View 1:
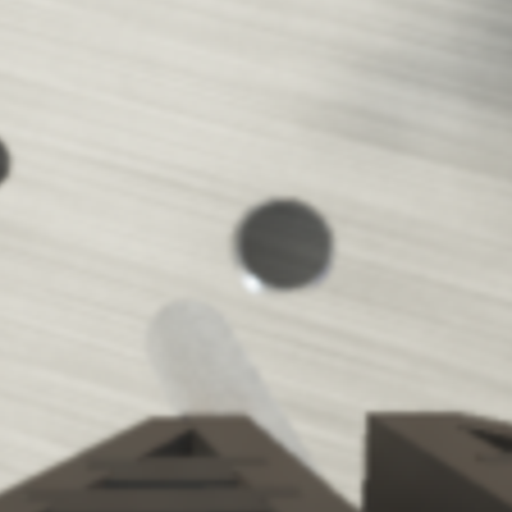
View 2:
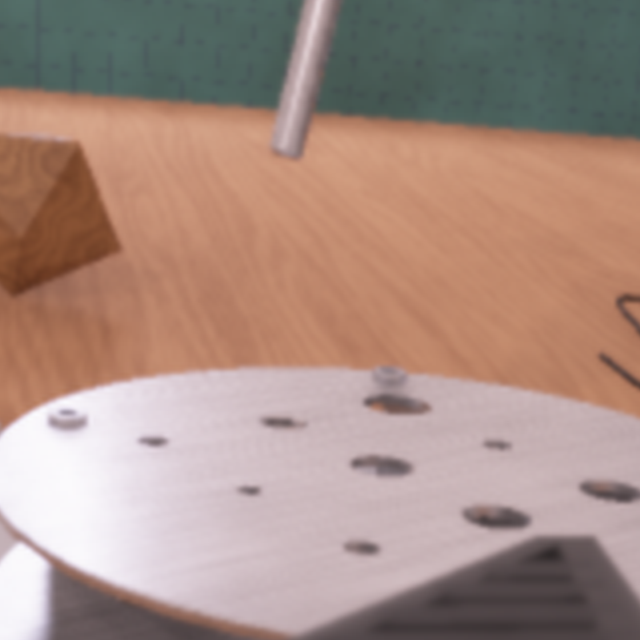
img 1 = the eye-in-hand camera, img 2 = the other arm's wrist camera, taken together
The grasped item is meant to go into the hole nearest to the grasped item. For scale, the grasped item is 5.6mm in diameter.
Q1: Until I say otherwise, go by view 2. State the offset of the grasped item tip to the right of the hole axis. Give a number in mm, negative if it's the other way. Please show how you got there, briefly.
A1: Leading end at (284, 157), hole at (283, 421)
Gap along the axis ≈ 43.8 mm
Pushed straight in, it lands at (268, 417)
Its miss has a component of 14.8 px left
Scale that way ≈ 5.81 px/mm
Offset = 14.8 / 5.81 = 2.5 mm
Answer: -2.5
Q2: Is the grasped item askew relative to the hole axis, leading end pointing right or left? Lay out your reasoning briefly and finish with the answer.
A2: Leading end at (284, 157)
20 mm back along its center line: (315, 33)
If it were straight, that would be at (292, 26)
The difference has a component of 23.1 px right
At about 6.3 px/mm, that's 23.1 / 6.3 = 3.7 mm
Its rear end leans asin(3.7 / 20) = 11° that way, so its leading end points left
Answer: Left
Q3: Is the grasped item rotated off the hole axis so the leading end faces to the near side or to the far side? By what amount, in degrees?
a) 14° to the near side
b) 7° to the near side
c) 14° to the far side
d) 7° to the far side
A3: a
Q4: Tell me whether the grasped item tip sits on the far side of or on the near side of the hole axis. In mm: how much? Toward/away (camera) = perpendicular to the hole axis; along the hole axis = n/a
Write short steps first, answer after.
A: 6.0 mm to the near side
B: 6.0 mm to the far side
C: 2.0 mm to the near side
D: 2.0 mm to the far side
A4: View 2: leading end at (284, 157), hole at (283, 421)
View 1: leading end at (186, 339), hole at (282, 247)
Let g be the gap along the axis, d the offset away from view 2's camera, and s the offset to the right in view 2
s ≈ -2.5 mm
In view 2 it looks 42.6 mm out along the axis: 0.96 g + 0.28 d = 42.6
In view 1 it looks 8.3 mm out along the axis: 0.25 g - 0.91 d + 0.33 s = 8.3
Solving: g = 43.8 mm, d = 2.0 mm
Answer: D
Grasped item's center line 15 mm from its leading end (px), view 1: (219, 401)
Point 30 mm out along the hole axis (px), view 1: (221, 336)
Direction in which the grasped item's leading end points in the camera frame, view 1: [0.02, -0.29, 0.96]
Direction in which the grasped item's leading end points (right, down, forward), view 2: [-0.26, 0.96, 0.10]
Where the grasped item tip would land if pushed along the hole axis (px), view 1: (283, 209)
